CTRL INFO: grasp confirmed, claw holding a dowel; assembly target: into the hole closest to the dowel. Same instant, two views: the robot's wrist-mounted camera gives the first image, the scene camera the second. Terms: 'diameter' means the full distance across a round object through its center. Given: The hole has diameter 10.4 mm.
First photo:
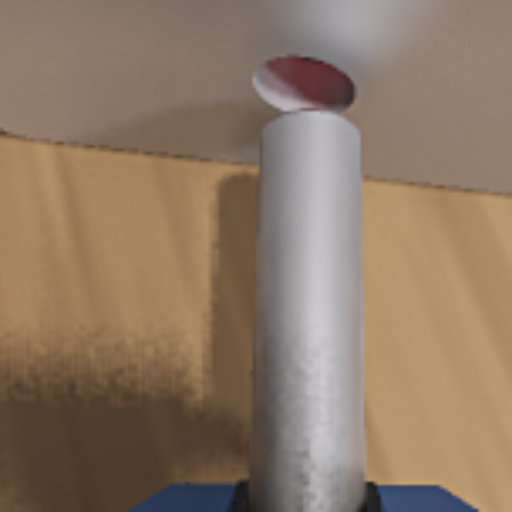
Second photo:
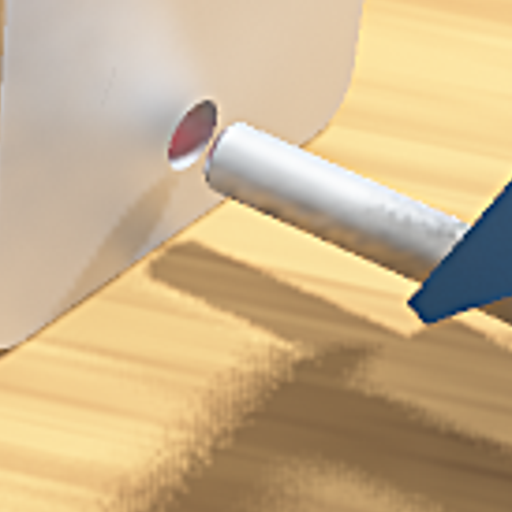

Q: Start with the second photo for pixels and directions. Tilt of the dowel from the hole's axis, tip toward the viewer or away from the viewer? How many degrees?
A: 6 deg toward
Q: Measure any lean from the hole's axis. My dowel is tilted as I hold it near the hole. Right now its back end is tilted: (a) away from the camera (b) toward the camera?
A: a
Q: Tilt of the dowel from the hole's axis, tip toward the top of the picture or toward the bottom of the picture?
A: Down
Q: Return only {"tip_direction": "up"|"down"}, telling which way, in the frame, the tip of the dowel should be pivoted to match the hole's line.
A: {"tip_direction": "up"}
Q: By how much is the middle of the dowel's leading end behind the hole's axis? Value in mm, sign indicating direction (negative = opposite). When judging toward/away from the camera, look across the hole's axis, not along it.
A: 2.0
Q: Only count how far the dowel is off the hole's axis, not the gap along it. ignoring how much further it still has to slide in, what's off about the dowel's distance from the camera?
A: it's too far
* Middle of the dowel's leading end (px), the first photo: (310, 128)
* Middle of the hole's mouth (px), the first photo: (304, 87)
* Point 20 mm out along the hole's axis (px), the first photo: (268, 268)
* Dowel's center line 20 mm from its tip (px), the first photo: (308, 317)
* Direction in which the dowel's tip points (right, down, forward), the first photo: [0.01, -0.87, 0.49]
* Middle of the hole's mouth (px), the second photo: (193, 135)
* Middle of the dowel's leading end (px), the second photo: (218, 153)
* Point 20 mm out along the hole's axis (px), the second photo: (309, 202)
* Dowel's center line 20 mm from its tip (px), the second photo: (347, 210)
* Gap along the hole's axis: 3.7 mm
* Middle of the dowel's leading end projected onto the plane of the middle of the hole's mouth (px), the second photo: (197, 140)
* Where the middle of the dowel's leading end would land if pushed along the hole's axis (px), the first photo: (316, 98)
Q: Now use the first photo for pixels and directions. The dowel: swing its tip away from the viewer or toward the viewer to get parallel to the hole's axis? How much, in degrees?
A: 1 deg toward
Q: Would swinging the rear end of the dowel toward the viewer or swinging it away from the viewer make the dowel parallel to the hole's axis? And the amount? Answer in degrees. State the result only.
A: 1 deg away
